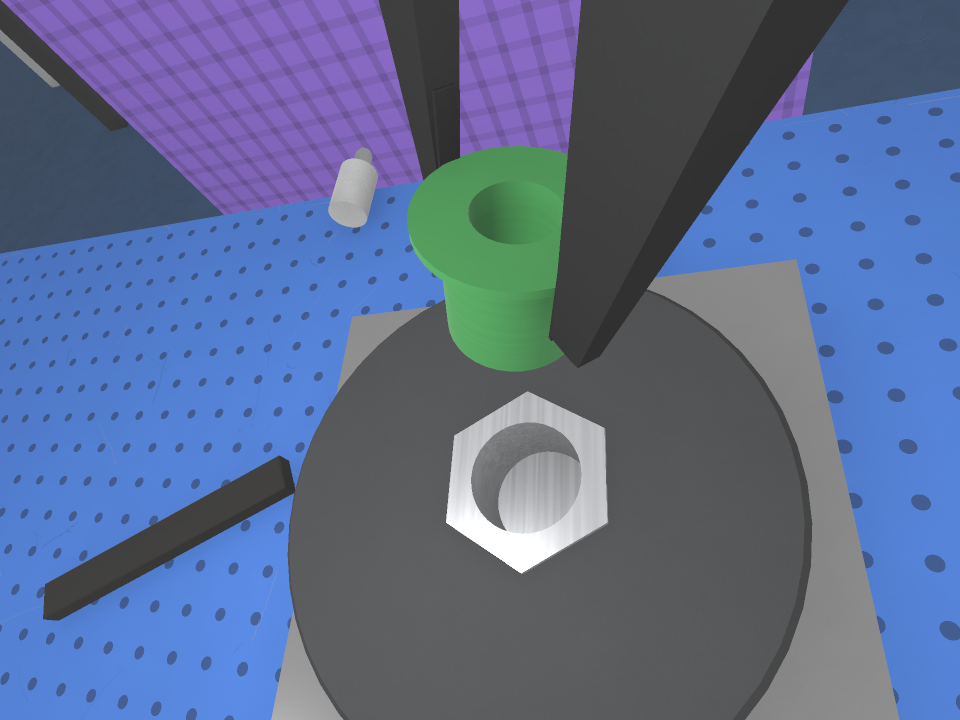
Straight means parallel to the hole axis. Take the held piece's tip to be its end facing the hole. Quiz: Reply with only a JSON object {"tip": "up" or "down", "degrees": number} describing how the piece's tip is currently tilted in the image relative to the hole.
{"tip": "down", "degrees": 7}
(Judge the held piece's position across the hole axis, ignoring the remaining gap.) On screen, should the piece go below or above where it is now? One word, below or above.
below
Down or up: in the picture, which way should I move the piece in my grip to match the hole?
down
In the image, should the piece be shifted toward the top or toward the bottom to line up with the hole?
Toward the bottom
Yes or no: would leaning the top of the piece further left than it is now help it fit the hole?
yes
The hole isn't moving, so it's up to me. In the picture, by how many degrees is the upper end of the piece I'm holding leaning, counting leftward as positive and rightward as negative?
-17°
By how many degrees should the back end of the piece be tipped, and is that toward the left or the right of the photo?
17°, toward the left.
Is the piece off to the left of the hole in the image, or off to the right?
It's off to the right.
